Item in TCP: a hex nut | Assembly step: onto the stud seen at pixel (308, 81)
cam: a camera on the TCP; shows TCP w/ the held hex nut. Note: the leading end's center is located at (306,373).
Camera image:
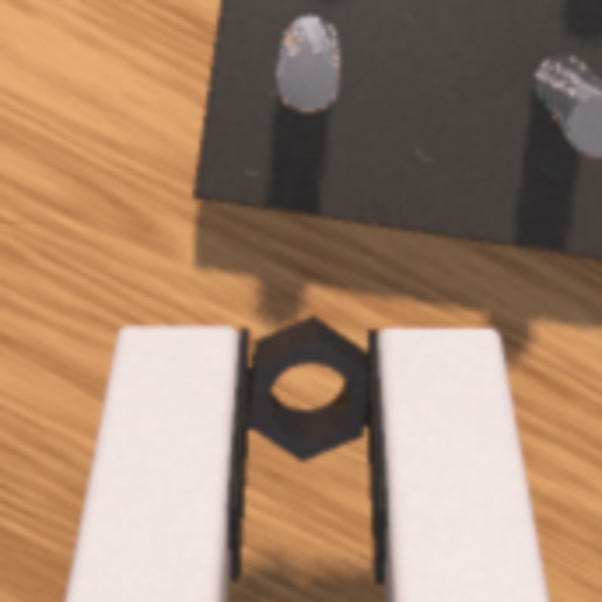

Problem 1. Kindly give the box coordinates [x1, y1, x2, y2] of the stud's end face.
[276, 51, 339, 112]

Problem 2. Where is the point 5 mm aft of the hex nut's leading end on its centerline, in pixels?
(308,394)

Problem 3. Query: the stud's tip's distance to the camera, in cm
15.8 cm

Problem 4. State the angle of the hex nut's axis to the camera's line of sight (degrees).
26.0 deg

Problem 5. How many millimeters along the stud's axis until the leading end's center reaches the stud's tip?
Unclear from nearly end-on: probably 12 to 29 mm. A side view would help.

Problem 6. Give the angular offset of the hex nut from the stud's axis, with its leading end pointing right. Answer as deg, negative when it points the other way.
-3.7

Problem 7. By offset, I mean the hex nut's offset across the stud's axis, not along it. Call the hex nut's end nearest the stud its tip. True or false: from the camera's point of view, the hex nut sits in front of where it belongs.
False

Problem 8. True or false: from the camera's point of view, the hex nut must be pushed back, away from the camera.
False
